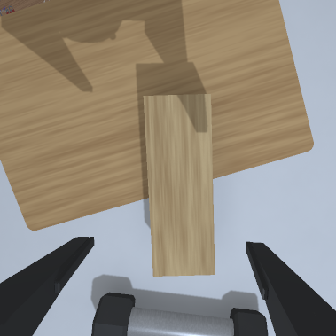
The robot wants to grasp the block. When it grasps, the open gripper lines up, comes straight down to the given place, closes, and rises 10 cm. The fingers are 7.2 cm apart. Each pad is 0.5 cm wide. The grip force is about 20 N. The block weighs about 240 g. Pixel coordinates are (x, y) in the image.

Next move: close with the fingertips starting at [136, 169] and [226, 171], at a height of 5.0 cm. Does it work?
Yes
